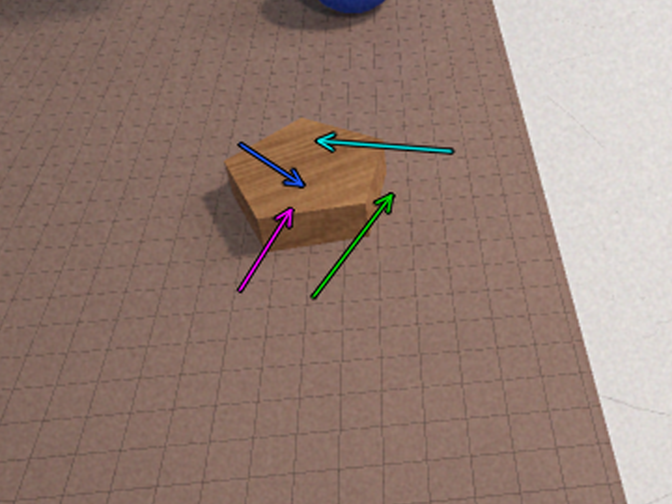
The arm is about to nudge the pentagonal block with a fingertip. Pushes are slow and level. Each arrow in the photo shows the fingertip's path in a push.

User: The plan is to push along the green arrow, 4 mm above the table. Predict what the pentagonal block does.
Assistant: It slides, and turns counterclockwise by about 35° (seen from above).
